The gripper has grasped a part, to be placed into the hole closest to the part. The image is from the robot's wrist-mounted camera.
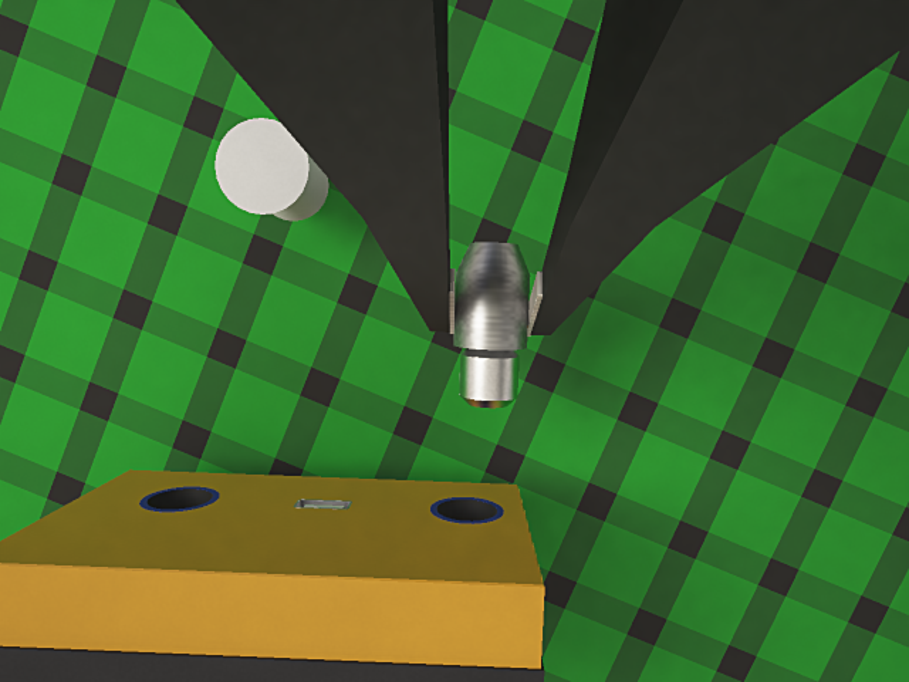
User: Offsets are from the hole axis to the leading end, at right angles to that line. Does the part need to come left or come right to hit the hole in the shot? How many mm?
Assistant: Left, 4.1 mm
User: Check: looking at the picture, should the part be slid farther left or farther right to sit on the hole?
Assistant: Farther left
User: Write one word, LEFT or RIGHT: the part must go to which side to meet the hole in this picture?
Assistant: LEFT
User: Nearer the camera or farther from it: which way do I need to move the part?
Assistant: Nearer the camera.
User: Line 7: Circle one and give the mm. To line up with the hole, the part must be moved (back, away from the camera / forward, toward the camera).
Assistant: Forward, toward the camera, 2.1 mm
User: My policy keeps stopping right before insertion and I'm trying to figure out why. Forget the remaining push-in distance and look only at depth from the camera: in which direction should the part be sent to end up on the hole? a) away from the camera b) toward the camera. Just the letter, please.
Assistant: b
